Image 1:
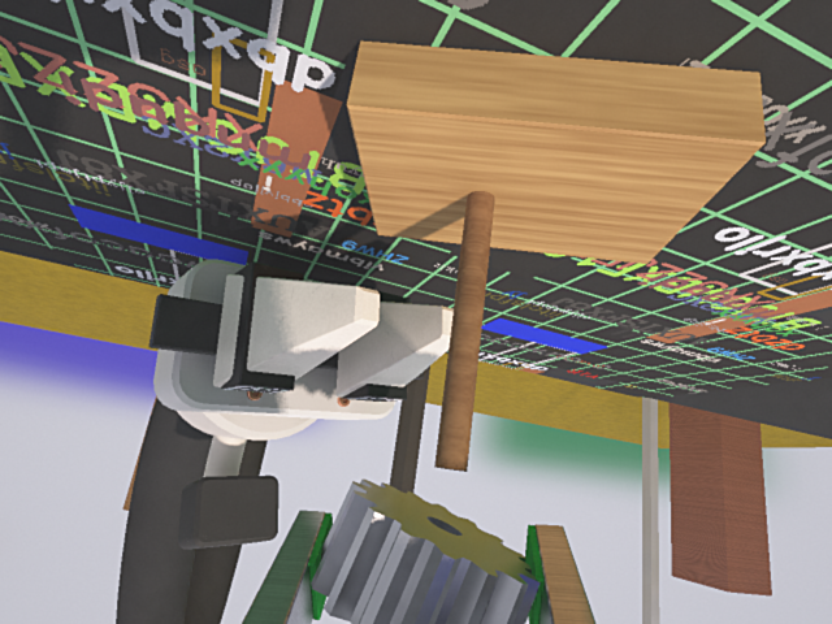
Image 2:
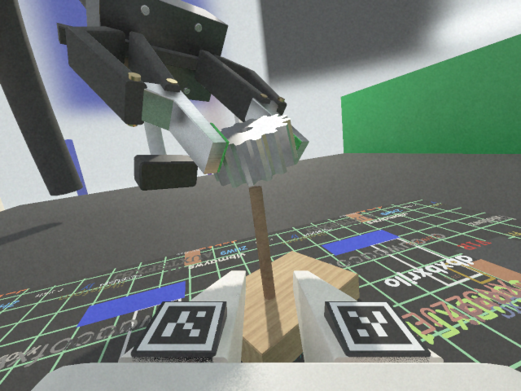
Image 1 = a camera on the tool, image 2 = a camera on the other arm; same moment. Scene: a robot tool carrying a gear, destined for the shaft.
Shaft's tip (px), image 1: x=450, y=469
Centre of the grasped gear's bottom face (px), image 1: x=444, y=526
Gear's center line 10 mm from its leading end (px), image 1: x=424, y=574
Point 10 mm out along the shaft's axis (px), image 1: x=444, y=521
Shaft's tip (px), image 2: x=255, y=187
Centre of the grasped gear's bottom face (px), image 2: x=256, y=165
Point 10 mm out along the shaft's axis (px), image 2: x=252, y=167
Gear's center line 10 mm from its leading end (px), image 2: x=250, y=146
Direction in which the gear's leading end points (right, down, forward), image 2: [0.26, 0.84, 0.48]
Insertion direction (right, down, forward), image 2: [0.13, 0.97, 0.22]
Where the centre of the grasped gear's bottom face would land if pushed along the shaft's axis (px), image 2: x=259, y=187
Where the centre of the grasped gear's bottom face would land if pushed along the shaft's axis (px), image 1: x=450, y=469
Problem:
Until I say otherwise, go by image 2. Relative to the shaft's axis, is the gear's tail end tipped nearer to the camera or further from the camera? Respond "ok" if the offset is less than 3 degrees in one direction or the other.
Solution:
Nearer
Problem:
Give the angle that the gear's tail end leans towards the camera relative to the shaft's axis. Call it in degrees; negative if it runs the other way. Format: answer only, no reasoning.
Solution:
16
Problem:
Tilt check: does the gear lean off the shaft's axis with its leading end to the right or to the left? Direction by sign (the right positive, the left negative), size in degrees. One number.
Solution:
9
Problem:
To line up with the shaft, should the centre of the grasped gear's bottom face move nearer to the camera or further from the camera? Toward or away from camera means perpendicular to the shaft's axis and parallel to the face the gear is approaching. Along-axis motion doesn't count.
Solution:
Further
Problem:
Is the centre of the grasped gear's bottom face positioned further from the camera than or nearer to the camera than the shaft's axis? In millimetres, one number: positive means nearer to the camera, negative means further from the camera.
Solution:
2
